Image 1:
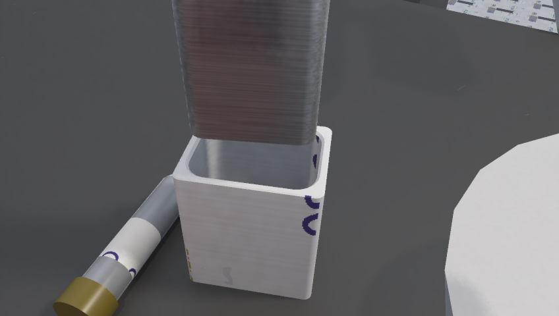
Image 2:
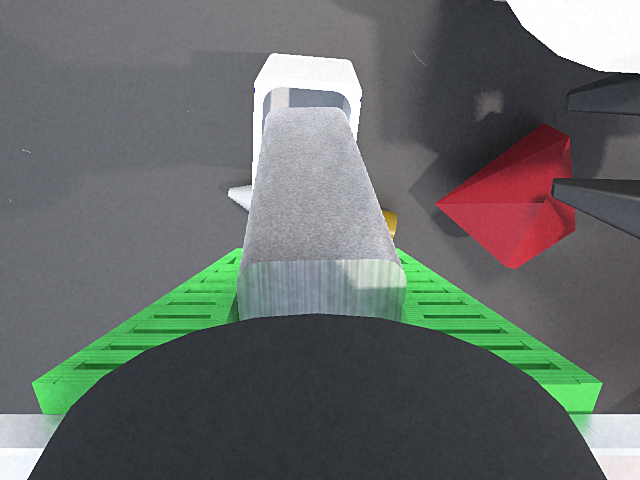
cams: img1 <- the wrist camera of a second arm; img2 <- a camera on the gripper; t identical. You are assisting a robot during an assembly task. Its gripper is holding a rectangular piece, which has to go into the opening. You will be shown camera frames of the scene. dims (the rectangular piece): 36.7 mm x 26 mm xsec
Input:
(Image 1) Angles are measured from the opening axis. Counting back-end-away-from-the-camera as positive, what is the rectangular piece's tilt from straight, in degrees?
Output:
-3 degrees
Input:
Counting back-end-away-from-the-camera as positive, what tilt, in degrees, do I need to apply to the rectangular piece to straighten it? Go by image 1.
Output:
3 degrees
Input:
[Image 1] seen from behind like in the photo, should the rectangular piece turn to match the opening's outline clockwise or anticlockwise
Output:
clockwise
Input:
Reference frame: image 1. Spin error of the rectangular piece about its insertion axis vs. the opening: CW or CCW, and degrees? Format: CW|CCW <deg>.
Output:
CCW 5
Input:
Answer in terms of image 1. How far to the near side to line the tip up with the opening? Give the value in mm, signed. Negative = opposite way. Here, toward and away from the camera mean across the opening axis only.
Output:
-1
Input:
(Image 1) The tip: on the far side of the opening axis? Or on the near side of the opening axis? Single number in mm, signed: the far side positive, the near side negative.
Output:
-1
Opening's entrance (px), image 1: [257, 150]
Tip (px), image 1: [256, 114]
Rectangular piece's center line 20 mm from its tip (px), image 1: [255, 56]
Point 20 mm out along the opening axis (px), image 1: [257, 98]
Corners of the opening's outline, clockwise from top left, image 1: [210, 117], [323, 130], [315, 190], [182, 172]
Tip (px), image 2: [306, 163]
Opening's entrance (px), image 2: [304, 148]
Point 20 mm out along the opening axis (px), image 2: [302, 167]
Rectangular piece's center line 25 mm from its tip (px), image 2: [309, 192]
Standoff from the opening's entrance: 15 mm
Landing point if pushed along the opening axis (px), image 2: [307, 149]
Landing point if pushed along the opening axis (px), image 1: [256, 152]
